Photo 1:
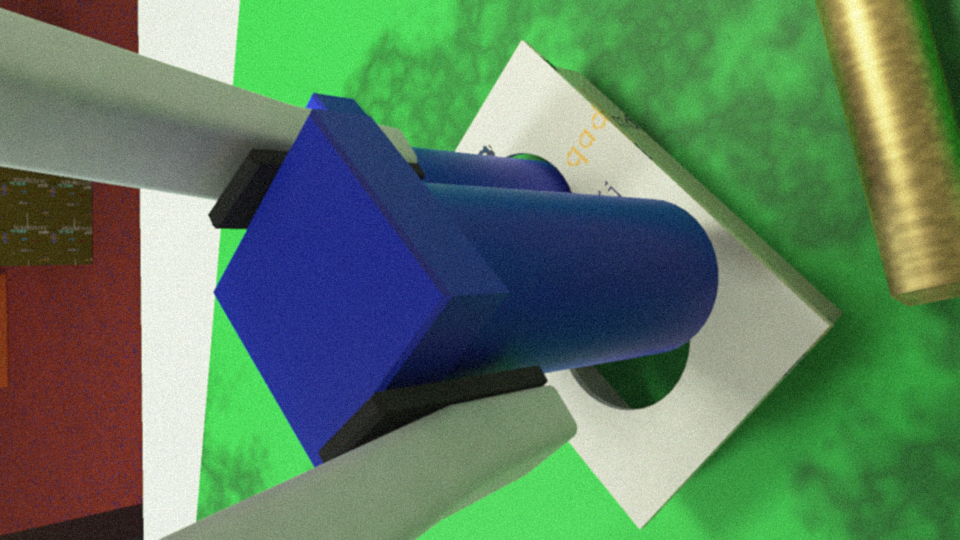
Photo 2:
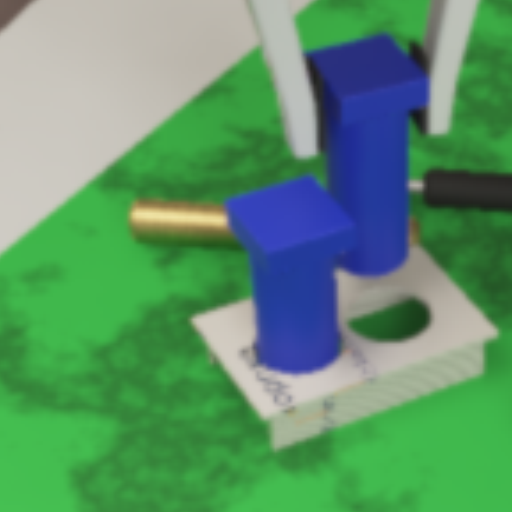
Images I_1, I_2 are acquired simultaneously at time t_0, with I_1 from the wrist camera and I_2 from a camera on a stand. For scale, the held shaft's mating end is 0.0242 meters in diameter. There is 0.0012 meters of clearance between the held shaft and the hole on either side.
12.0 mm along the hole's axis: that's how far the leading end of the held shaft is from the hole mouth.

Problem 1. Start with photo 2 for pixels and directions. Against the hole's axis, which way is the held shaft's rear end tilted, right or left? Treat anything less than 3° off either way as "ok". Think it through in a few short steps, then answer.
Tip at [368, 252]
50 mm back along its center line: [366, 112]
If it were straight, that would be at [365, 112]
The difference has a component of 0.1 px right
At about 3.55 px/mm, that's 0.1 / 3.55 = 0.0 mm
Its rear end leans asin(0.0 / 50) = 0° that way
Answer: ok

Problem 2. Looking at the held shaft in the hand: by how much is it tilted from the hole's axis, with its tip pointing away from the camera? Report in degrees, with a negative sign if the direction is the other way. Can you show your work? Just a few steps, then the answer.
If it were straight, the held shaft would be seen about 52° from end-on
It's seen about 52° from end-on
Its rear end leans 52 - 52 = 0°
Answer: 0

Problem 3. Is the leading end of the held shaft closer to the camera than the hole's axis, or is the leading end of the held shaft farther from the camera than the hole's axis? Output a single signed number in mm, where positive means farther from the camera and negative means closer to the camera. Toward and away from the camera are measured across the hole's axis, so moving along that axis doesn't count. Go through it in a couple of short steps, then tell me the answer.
Photo 2: tip at [368, 252], hole at [388, 314]
Photo 1: tip at [647, 276], hole at [621, 334]
Let g be the gap along the axis, d the offset away from photo 2's camera, and s the offset to the right in photo 2
s ≈ -5.7 mm
In photo 2 it looks 19.0 mm out along the axis: 0.77 g + 0.64 d = 19.0
In photo 1 it looks -5.3 mm out along the axis: 0.54 g - 0.83 d - 0.16 s = -5.3
Solving: g = 12.0 mm, d = 15.3 mm
Answer: 15.3

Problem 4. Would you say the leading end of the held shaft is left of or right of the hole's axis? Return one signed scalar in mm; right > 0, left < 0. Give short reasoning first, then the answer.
Tip at [368, 252], hole at [388, 314]
Gap along the axis ≈ 12.0 mm
Pushed straight in, it lands at [369, 283]
Its miss has a component of 18.6 px left
Scale that way ≈ 3.28 px/mm
Offset = 18.6 / 3.28 = 5.7 mm
Answer: -5.7
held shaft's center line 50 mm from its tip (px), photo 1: [421, 288]
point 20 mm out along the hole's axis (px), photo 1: [553, 343]
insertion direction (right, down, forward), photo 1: [0.66, -0.02, 0.75]
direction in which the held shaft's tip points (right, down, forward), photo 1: [0.66, -0.02, 0.75]
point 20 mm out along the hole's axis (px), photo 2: [388, 262]
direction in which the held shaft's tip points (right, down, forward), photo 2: [-0.06, 0.71, 0.70]
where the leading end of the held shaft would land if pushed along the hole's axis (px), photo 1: [684, 274]

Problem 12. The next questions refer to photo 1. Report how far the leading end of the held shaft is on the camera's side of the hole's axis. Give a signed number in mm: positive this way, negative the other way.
13.5

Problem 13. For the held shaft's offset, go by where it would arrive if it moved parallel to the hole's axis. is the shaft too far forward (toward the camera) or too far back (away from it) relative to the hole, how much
too far forward, 13.5 mm
